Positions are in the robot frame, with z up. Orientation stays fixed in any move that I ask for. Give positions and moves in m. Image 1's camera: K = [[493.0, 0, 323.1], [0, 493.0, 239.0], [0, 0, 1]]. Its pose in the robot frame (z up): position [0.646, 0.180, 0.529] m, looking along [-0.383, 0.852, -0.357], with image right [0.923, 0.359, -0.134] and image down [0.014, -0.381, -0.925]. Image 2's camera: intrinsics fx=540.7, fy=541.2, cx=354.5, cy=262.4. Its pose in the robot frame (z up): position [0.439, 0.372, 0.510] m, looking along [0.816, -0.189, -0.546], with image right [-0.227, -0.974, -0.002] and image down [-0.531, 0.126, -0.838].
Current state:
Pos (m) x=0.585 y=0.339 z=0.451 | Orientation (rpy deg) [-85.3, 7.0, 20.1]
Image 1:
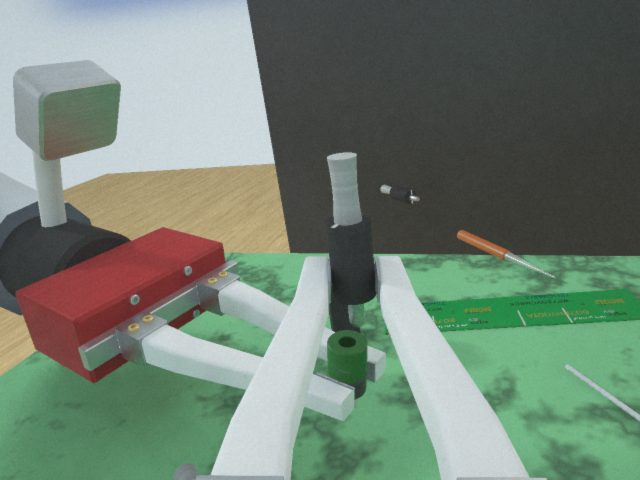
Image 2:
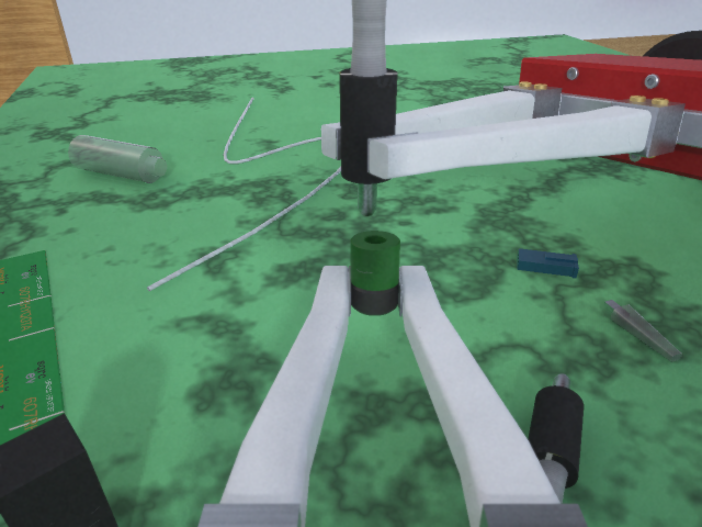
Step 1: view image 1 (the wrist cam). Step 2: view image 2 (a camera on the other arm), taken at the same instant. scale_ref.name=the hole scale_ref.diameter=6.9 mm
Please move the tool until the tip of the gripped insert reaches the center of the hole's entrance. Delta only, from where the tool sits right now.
x=-0.005 y=-0.002 z=-0.007
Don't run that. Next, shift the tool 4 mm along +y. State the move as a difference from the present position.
x=0.000 y=0.004 z=0.000
